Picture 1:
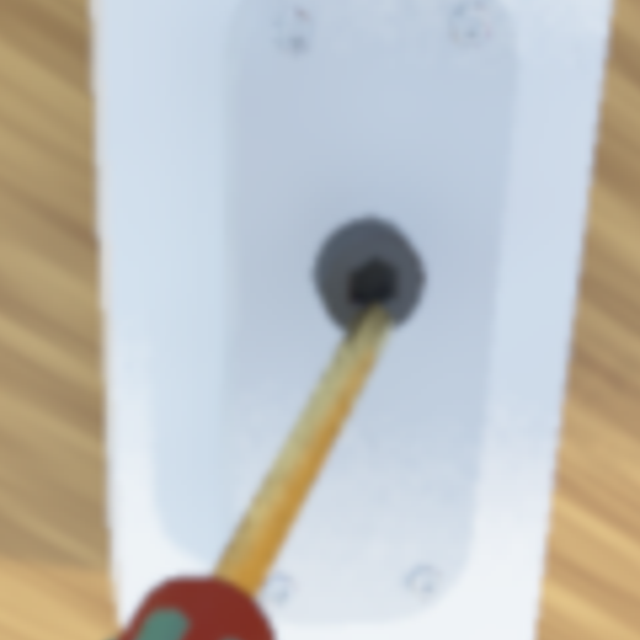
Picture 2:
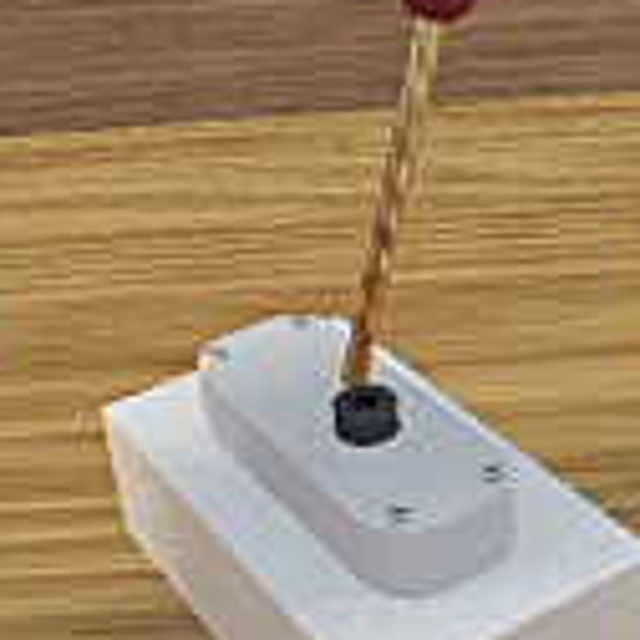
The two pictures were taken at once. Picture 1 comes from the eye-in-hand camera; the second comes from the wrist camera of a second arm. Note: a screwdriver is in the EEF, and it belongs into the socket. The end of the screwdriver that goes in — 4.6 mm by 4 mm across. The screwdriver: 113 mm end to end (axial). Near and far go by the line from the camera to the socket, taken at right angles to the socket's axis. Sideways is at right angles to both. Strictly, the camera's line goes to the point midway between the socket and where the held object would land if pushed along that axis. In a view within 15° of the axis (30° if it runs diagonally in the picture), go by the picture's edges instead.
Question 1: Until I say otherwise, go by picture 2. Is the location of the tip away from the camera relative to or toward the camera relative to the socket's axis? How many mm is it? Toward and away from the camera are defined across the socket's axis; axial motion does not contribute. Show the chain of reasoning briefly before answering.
Picture 2: tip at (353, 383), socket at (364, 400)
Picture 1: tip at (374, 323), socket at (373, 286)
Let g be the gap along the axis, d the offset away from picture 2's camera, and s the offset to the right in picture 2
s ≈ -1.6 mm
In picture 2 it looks 2.9 mm out along the axis: 0.84 g + 0.55 d = 2.9
In picture 1 it looks -1.7 mm across the axis (right is positive): -0.87 d - 0.5 s = -1.7
Solving: g = 1.6 mm, d = 2.9 mm
Final answer: 2.9 mm away
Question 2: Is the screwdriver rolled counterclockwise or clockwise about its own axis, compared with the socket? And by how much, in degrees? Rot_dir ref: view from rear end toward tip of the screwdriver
Can't tell exactly from this view: probably between 23° clockwise and 8° counterclockwise. A closer look or another angle would help.
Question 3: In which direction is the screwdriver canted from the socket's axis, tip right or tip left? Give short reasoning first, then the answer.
Tip at (353, 383)
50 mm back along its center line: (415, 91)
If it were straight, that would be at (324, 105)
The difference has a component of 94.7 px right
At about 6.44 px/mm, that's 94.7 / 6.44 = 14.7 mm
Its rear end leans asin(14.7 / 50) = 17° that way, so its tip points left
Final answer: left
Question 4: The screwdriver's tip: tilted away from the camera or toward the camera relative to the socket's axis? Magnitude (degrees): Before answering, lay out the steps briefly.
If it were straight, the screwdriver would be seen about 58° from end-on
It's seen about 73° from end-on
Its rear end leans 73 - 58 = 15° away from the camera, so its tip points toward the camera
Final answer: 15° toward
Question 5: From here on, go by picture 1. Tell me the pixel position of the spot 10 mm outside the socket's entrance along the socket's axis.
(390, 318)
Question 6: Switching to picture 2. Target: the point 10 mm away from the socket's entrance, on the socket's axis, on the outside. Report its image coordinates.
(359, 349)
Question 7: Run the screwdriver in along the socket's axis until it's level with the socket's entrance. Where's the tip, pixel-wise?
(353, 391)
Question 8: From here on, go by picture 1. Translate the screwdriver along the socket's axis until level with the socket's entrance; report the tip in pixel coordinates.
(371, 318)
